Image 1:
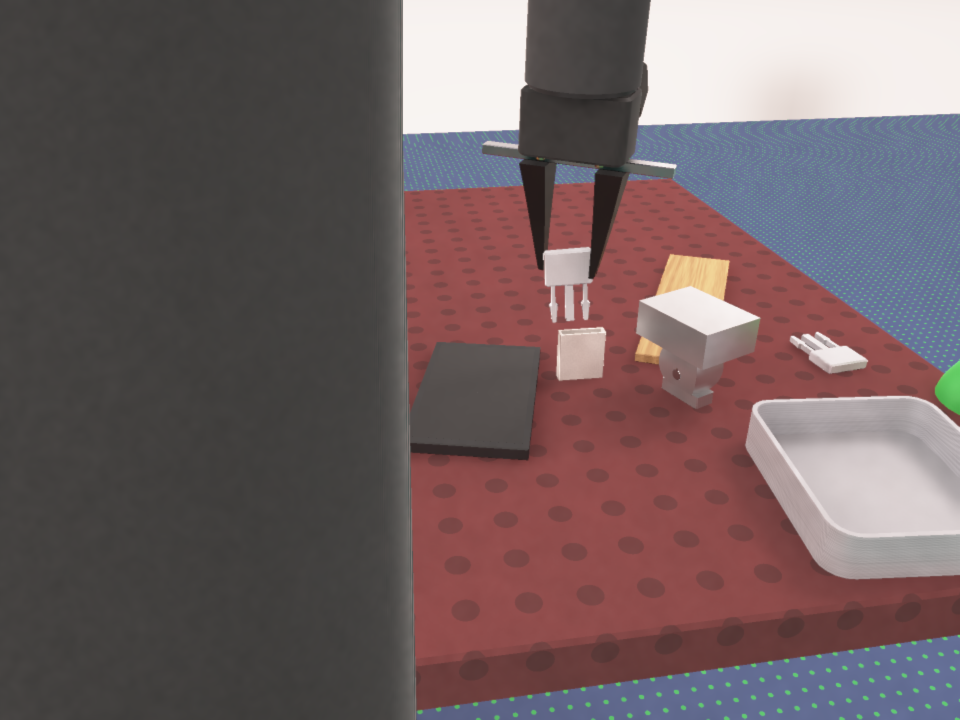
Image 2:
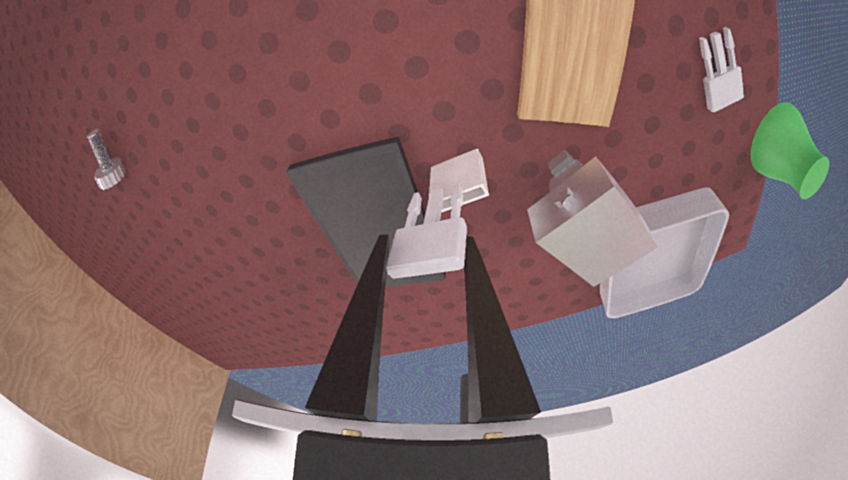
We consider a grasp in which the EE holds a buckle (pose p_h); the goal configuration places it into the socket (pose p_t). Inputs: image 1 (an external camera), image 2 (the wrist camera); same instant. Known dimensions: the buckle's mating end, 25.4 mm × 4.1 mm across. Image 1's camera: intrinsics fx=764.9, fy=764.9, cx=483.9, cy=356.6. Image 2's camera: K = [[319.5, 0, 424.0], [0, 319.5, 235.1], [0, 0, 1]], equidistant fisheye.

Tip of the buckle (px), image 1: (570, 319)
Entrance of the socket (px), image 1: (582, 331)
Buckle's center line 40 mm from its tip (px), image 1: (567, 260)
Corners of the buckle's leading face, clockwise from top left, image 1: (551, 320), (587, 317), (588, 319), (552, 322)
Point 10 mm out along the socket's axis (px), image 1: (583, 317)
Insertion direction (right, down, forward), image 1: [0.00, 0.88, 0.47]
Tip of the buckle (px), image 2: (437, 191)
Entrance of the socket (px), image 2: (458, 199)
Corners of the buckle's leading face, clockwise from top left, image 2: (413, 193), (459, 182), (462, 189), (416, 200)
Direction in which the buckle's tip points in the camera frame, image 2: [0.15, -0.70, 0.70]
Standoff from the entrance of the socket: 0.0033 m
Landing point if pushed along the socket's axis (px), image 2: (437, 187)
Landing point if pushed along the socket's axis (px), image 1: (569, 324)
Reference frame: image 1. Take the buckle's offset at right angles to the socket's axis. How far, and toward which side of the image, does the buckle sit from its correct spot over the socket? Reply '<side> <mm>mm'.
left 8.1mm
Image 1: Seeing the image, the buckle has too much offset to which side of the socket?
The left
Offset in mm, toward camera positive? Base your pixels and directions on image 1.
-9.2 mm
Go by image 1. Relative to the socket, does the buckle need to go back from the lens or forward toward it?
Forward toward the lens, 9.2 mm.
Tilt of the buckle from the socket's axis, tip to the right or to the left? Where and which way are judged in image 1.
Right
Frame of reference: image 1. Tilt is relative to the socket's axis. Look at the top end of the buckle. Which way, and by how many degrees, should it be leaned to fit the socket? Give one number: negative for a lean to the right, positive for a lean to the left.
-4.9°
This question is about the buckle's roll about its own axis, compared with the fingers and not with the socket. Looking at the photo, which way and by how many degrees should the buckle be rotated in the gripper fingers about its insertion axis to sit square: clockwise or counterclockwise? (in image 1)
clockwise, 22.5°
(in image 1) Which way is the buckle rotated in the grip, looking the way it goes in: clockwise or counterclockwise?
counterclockwise
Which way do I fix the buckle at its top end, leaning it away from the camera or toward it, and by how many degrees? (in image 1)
Toward the camera, 2.1°
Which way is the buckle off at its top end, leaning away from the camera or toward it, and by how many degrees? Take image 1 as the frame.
Away from the camera, 2.1°
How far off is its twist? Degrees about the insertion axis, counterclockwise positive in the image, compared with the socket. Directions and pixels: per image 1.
-6.6
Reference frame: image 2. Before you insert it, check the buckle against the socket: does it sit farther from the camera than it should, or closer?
Closer
